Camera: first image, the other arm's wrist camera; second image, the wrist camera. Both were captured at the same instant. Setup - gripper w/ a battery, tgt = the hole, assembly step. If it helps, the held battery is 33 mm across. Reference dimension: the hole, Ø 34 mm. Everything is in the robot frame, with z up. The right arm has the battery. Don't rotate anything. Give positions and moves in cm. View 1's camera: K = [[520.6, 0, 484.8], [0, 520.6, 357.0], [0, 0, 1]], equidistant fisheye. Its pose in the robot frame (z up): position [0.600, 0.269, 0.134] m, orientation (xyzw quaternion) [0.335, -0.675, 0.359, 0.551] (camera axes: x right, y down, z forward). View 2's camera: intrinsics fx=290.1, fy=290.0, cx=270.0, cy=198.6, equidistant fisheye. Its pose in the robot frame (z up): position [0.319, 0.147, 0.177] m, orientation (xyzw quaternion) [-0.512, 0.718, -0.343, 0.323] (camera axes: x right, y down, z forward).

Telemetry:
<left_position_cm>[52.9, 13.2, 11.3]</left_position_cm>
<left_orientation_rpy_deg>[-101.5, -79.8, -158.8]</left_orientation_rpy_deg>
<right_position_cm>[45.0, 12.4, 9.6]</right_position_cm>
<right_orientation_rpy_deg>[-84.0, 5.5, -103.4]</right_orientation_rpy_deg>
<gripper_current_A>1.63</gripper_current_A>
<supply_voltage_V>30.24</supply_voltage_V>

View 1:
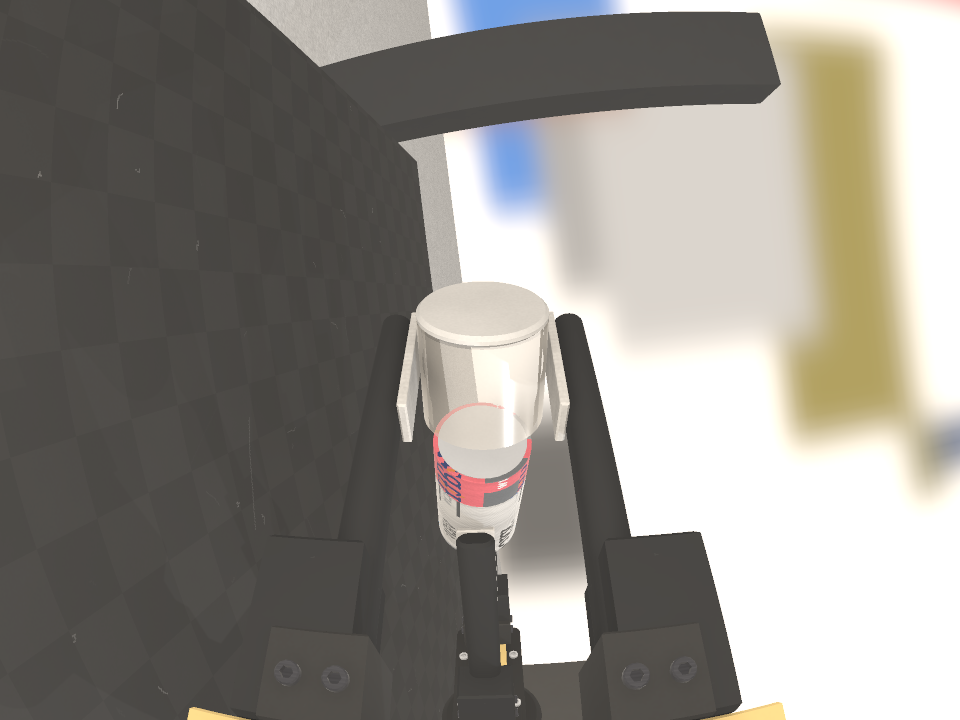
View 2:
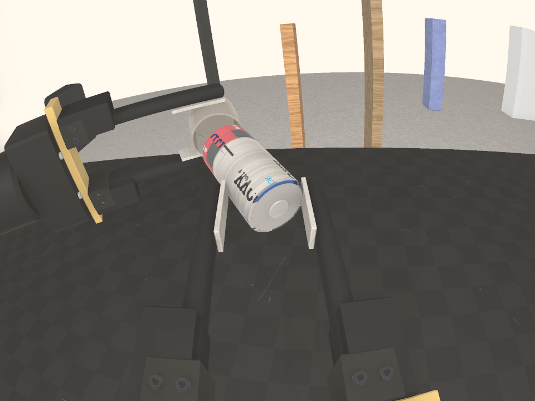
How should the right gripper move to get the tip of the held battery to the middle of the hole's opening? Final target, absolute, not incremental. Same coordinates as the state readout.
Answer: [46.5, 12.7, 9.9]
